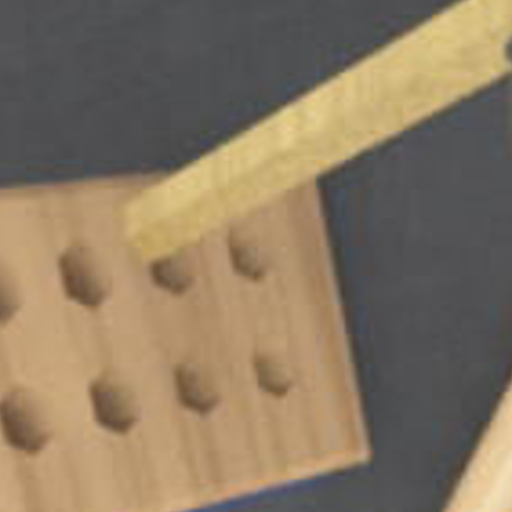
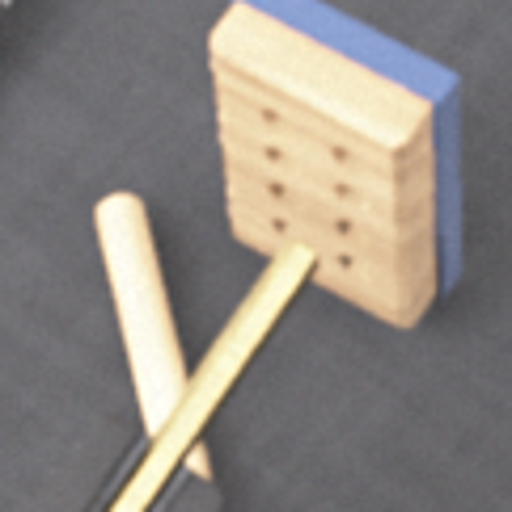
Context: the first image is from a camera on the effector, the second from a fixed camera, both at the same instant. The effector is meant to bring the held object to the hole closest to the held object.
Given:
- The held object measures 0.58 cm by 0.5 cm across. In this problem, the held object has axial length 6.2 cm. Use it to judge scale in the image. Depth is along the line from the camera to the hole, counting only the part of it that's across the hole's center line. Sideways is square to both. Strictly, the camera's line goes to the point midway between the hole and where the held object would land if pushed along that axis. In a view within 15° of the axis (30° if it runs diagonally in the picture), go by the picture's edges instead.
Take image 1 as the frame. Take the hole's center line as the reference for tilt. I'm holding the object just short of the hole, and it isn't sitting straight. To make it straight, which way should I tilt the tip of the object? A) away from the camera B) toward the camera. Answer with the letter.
A

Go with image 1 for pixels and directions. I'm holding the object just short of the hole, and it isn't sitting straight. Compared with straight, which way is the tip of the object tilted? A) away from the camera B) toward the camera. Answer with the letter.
B

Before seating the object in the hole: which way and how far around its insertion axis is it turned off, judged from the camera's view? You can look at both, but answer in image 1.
clockwise 18°

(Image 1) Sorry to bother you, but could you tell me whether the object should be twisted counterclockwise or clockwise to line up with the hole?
Counterclockwise

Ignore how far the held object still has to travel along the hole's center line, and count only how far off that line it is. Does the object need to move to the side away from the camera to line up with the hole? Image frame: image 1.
Yes
